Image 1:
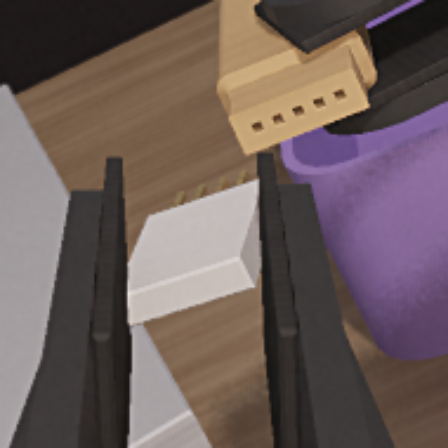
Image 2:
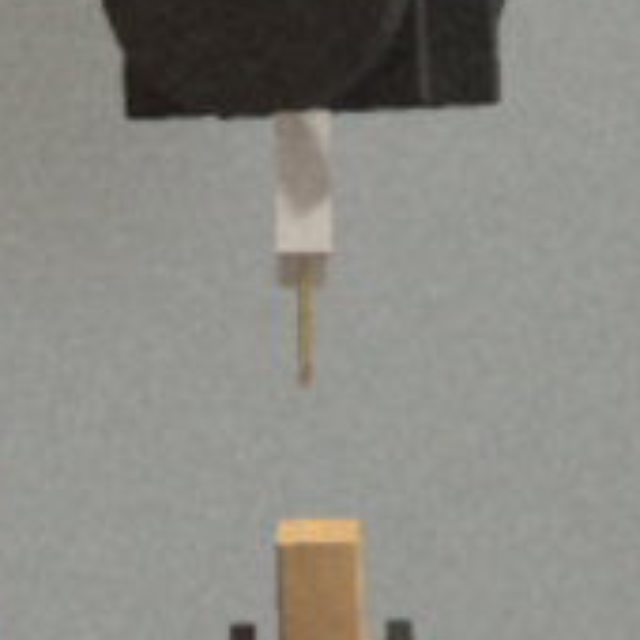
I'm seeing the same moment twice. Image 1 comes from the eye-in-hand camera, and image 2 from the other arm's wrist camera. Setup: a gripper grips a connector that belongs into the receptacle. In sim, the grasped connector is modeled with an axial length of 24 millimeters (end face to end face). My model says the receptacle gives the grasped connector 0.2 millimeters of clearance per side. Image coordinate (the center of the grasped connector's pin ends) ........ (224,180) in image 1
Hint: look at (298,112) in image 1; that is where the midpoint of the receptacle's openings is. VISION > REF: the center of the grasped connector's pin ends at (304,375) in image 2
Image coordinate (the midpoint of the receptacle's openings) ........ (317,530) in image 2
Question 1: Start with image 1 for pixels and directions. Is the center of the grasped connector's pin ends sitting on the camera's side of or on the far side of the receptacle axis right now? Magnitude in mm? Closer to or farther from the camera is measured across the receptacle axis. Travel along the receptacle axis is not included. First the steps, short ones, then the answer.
Image 1: leading end at (224,180), receptacle at (298,112)
Image 2: leading end at (304,375), receptacle at (317,530)
Let g be the gap along the axis, d the offset away from image 1's camera, and s the offset to the right in image 1
s ≈ -8.5 mm
In image 1 it looks 6.9 mm out along the axis: 0.38 g + 0.93 d + 0.05 s = 6.9
In image 2 it looks 10.2 mm out along the axis: 1.0 g + 0.04 d - 0.08 s = 10.2
Solving: g = 9.4 mm, d = 4.1 mm
Answer: far side, 4.1 mm
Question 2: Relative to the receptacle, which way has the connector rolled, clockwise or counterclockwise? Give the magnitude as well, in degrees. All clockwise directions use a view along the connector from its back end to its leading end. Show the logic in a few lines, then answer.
Across its leading end, its midline runs from (179,195) to (269,165)
Matched to the receptacle, that would run from (179,194) to (269,166)
So it's rolled about 1° counterclockwise
Answer: counterclockwise, 1°
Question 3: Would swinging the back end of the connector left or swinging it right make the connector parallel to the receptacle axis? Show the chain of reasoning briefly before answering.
Leading end at (224,180)
20 mm back along its center line: (191,272)
If it were straight, that would be at (222,265)
The difference has a component of 31.5 px left
At about 10.13 px/mm, that's 31.5 / 10.13 = 3.1 mm
Its back end leans asin(3.1 / 20) = 9° that way, so its leading end points right
Answer: right
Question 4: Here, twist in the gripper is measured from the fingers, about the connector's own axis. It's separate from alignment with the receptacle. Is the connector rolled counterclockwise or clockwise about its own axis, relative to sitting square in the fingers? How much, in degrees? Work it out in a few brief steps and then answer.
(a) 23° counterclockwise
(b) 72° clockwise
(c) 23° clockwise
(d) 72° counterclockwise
Across its leading end, its midline runs from (179,195) to (269,165)
Square in the fingers, that would run from (175,177) to (273,183)
So it's rolled about 23° counterclockwise
Answer: a
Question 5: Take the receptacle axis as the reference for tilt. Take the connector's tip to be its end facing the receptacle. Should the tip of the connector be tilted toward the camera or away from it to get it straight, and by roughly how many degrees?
Away from the camera, 2°
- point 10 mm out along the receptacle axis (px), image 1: (301,147)
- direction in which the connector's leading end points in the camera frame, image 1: [0.24, -0.25, 0.94]
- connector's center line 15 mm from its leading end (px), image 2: (302,155)
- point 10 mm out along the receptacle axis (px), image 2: (312,371)
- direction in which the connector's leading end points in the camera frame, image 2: [0.00, 0.97, -0.23]
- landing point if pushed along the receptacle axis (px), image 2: (309,517)
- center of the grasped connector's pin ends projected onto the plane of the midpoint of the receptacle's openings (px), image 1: (224,146)
